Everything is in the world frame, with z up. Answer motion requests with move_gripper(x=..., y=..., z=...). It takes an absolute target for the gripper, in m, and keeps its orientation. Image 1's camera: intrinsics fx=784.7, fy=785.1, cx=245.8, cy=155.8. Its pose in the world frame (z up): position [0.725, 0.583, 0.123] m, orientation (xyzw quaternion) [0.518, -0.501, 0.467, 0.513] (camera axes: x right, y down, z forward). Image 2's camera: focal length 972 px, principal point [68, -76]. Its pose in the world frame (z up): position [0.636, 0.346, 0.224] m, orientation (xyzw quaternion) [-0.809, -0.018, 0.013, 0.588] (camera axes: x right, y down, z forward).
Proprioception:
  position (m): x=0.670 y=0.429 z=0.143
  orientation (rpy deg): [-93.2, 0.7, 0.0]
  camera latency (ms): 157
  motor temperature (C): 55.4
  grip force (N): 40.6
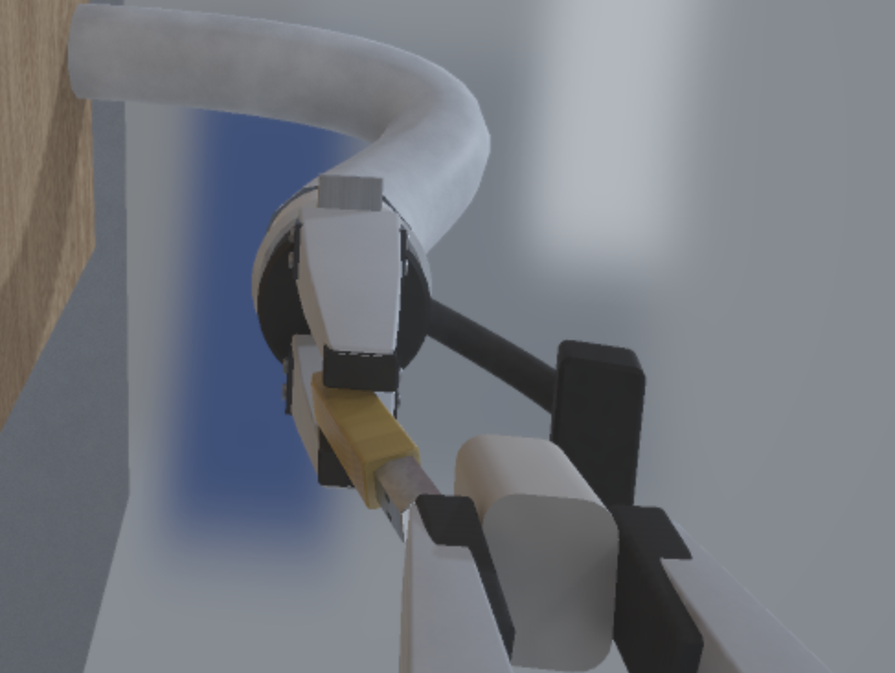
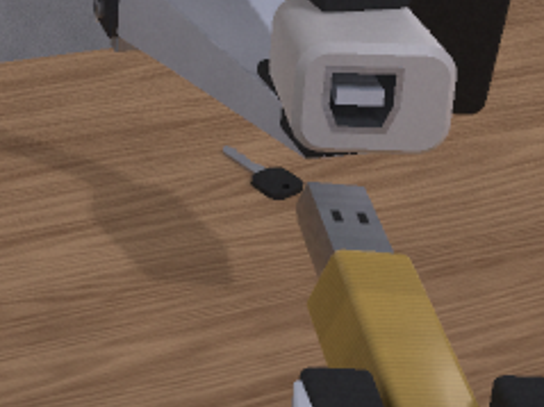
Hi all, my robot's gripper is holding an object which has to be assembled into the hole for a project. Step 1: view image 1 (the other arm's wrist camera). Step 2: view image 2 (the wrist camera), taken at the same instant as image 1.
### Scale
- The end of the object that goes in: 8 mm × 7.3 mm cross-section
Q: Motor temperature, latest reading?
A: 55.4 C

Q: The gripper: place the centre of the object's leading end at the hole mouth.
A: move_gripper(x=0.676, y=0.437, z=0.154)

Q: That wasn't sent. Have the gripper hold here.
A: move_gripper(x=0.670, y=0.429, z=0.143)
